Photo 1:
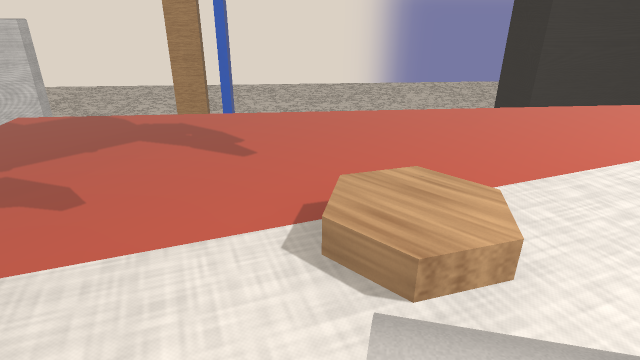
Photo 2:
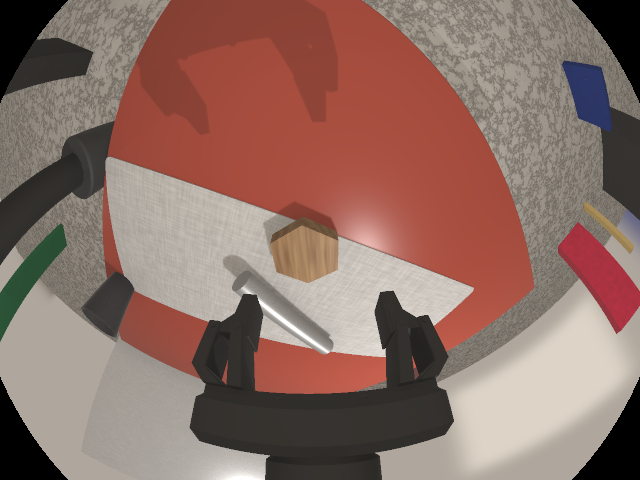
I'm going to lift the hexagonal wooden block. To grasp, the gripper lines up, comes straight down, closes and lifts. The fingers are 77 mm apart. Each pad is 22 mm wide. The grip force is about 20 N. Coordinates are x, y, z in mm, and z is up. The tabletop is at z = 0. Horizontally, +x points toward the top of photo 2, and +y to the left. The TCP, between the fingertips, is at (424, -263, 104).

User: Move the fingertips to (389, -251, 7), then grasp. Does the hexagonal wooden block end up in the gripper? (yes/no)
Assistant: yes

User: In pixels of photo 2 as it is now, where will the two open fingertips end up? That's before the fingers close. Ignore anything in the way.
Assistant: (271, 253) and (341, 251)

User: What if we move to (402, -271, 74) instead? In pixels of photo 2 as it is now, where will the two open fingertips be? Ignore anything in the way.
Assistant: (280, 291) and (373, 288)

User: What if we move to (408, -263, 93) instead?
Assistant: (266, 306) and (370, 303)
